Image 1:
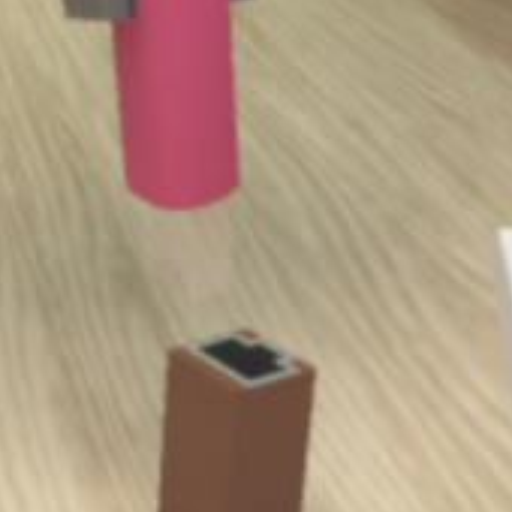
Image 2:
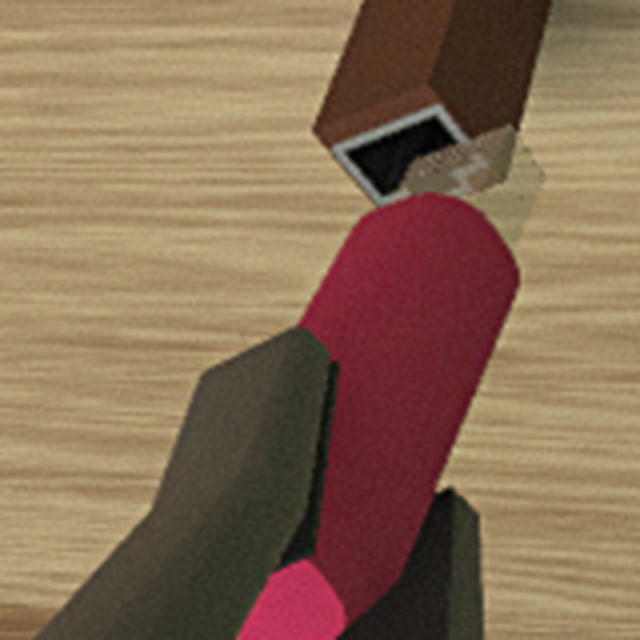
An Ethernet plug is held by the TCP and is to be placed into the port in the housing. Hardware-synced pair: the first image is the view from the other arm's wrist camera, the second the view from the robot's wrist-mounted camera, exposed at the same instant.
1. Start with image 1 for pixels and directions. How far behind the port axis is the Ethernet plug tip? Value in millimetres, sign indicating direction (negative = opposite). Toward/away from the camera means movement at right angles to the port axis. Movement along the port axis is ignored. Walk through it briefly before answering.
Image 1: tip at (189, 279), port at (241, 359)
Image 2: tip at (480, 167), port at (408, 156)
Let g be the gap along the axis, d the offset away from image 1's camera, and s the offset to the right in image 1
s ≈ -8.2 mm
In image 1 it looks 10.7 mm out along the axis: 0.9 g + 0.44 d + 0.01 s = 10.7
In image 2 it looks 6.9 mm across the axis (right is positive): 0.99 d + 0.14 s = 6.9
Solving: g = 8.0 mm, d = 8.1 mm
Answer: +8.1
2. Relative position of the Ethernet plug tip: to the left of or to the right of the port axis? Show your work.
Tip at (189, 279), port at (241, 359)
Gap along the axis ≈ 8.0 mm
Pushed straight in, it lands at (185, 329)
Its miss has a component of 57.9 px to the left
Scale that way ≈ 7.06 px/mm
Offset = 57.9 / 7.06 = 8.2 mm
Answer: Left
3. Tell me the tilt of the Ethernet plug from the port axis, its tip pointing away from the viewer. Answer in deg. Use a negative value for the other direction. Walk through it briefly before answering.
If it were straight, the Ethernet plug would be seen about 66° from end-on
It's seen about 61° from end-on
Its tail end leans 66 - 61 = 5° toward the viewer, so its tip points away from the viewer
Answer: +5
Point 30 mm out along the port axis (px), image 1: (258, 158)
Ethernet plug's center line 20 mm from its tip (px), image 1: (180, 154)
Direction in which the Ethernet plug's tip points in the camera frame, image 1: [0.13, 0.87, 0.48]
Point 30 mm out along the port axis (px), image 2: (337, 374)
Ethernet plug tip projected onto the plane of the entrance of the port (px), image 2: (494, 114)
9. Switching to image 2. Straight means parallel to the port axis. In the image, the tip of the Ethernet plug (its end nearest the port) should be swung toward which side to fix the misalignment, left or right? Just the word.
left
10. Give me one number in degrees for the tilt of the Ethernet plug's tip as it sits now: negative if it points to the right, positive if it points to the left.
-7°
